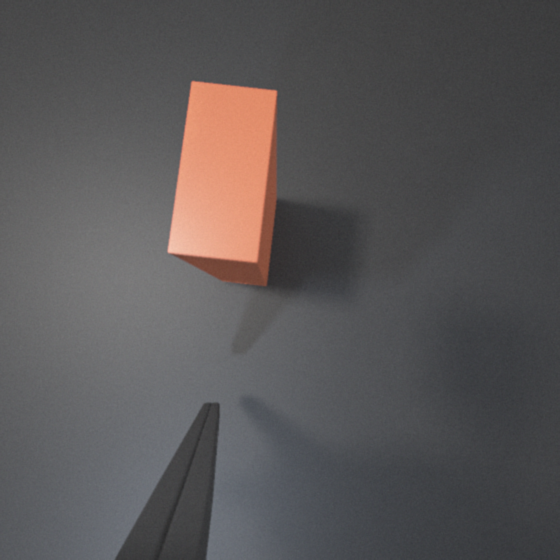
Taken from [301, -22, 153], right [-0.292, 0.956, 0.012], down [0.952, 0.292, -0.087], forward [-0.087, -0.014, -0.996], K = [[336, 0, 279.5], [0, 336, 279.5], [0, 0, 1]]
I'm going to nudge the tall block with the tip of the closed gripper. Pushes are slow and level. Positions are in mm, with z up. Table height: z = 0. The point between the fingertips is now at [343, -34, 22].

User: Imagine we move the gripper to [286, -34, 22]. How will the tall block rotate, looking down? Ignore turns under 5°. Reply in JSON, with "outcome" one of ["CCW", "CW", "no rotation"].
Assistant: {"outcome": "CCW"}

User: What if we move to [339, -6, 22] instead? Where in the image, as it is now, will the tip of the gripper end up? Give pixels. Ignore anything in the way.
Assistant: [287, 419]

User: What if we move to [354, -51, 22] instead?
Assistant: [159, 423]

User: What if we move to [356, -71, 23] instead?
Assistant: [105, 412]
